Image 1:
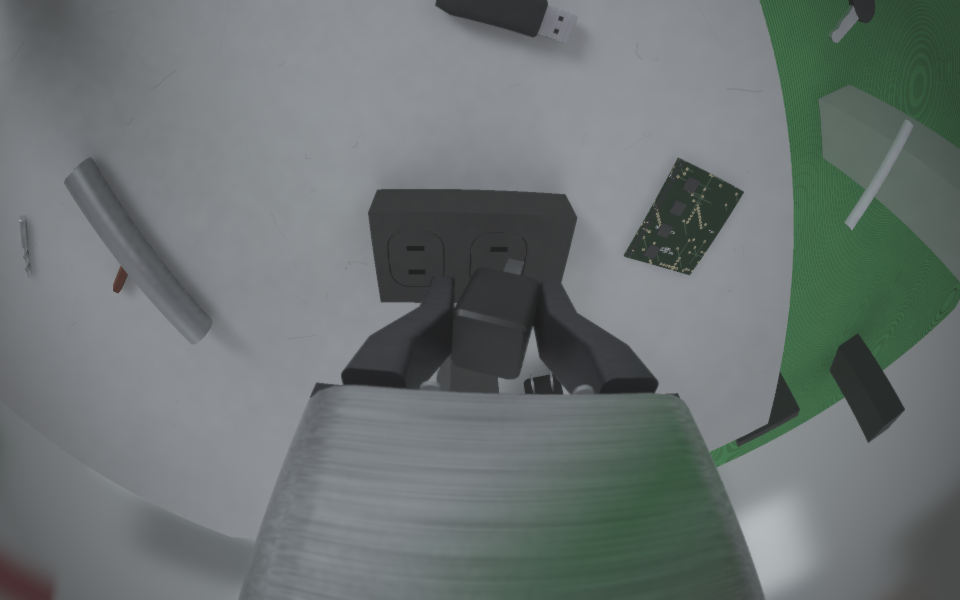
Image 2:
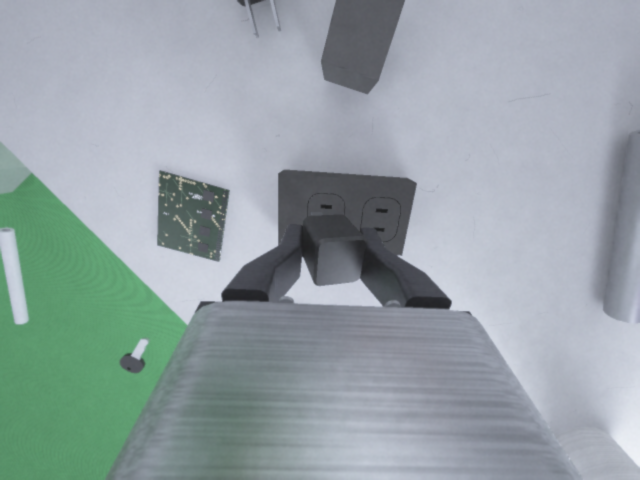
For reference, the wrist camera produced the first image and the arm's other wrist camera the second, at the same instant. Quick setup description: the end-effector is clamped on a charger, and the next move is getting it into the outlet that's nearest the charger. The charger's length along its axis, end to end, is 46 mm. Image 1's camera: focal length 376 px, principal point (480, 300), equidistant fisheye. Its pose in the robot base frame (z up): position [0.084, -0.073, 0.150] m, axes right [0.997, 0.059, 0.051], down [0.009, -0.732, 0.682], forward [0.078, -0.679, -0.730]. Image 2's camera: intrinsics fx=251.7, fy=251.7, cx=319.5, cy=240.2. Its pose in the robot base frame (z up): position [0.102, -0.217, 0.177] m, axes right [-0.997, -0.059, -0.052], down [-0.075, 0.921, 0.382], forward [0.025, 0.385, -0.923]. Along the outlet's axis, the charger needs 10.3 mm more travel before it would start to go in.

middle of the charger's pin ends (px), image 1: (514, 274)
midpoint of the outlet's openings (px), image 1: (497, 261)
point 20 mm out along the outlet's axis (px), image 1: (502, 292)
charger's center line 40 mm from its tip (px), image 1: (489, 337)
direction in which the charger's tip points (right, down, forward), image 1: [0.27, -0.57, 0.77]
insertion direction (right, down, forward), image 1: [-0.05, -0.68, 0.73]
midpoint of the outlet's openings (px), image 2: (325, 216)
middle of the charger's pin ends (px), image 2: (315, 222)
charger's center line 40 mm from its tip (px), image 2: (336, 256)
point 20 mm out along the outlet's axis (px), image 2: (324, 226)
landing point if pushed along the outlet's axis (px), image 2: (316, 217)
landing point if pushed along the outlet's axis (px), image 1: (511, 259)
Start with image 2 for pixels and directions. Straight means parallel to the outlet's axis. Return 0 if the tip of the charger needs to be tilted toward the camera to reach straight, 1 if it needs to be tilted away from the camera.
1
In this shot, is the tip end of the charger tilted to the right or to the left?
It's tilted to the left.
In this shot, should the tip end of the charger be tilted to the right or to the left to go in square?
It should be tilted to the right.
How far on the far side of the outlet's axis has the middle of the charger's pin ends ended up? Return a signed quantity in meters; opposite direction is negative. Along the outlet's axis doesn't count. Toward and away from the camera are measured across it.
0.0019
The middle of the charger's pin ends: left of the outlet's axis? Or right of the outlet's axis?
left
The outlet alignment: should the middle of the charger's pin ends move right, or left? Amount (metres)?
right, 0.0057 m
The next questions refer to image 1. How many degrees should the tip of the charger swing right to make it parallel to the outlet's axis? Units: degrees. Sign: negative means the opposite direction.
-17
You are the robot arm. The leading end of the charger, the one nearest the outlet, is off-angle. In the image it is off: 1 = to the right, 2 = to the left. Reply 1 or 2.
1
